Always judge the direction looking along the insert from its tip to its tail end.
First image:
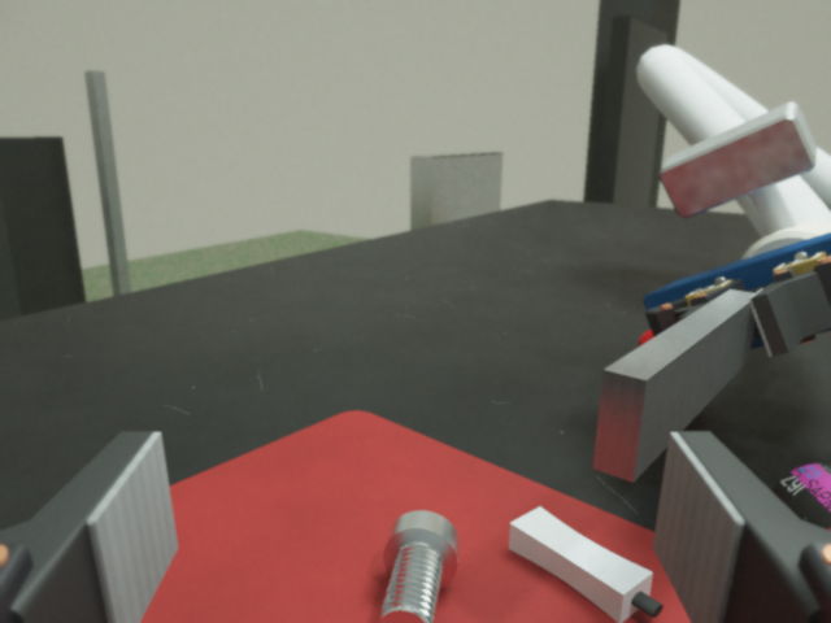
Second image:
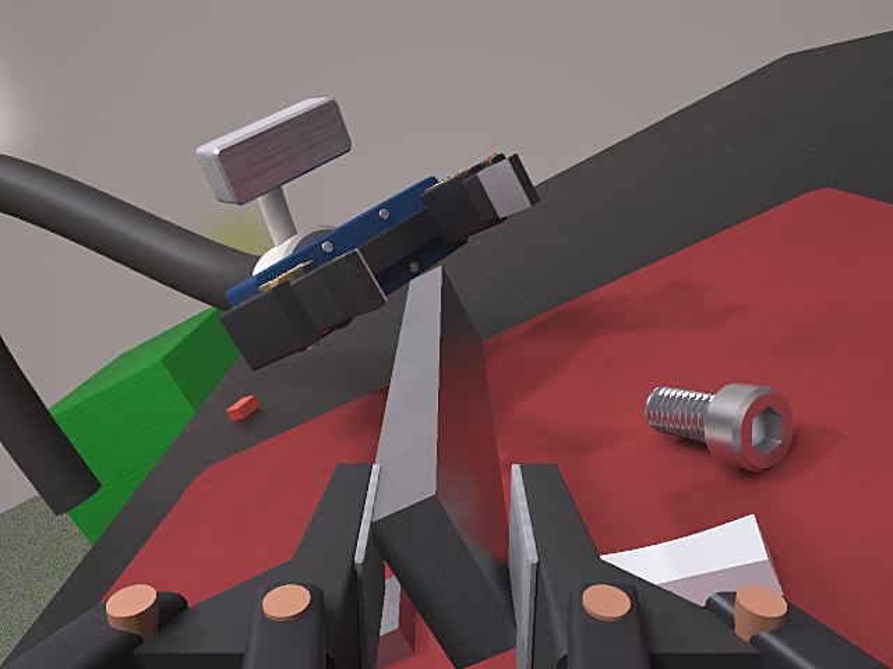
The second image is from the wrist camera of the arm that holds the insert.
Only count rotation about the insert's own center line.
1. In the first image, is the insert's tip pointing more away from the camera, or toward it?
Toward
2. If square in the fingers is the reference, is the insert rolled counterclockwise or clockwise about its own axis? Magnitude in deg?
Clockwise, 27 degrees
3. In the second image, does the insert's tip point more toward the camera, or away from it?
Away
